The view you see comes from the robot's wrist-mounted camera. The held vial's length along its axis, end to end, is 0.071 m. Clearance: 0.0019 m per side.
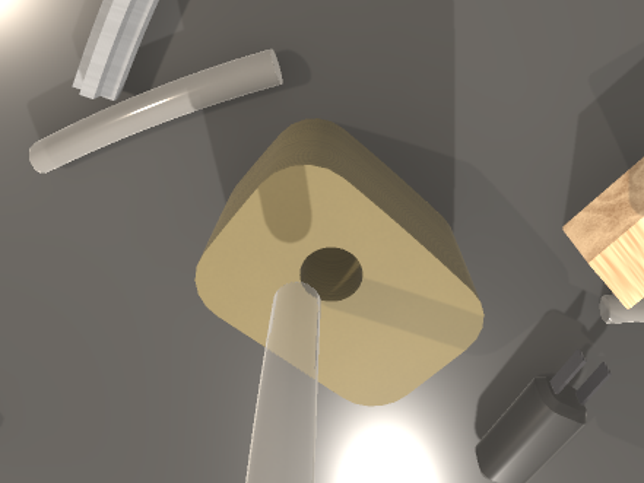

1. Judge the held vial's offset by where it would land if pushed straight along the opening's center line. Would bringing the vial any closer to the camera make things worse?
No

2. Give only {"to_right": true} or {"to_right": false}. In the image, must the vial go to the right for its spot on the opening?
{"to_right": true}

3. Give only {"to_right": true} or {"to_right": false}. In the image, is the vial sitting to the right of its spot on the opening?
{"to_right": false}

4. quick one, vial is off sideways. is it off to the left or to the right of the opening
to the left
